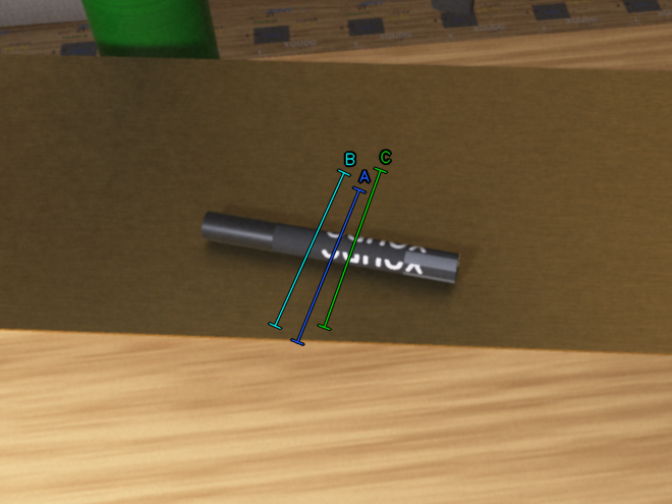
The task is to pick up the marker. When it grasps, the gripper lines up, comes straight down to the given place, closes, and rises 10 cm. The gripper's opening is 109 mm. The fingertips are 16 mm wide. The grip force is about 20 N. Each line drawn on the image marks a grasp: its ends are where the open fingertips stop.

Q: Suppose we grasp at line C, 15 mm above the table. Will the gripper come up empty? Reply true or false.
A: true
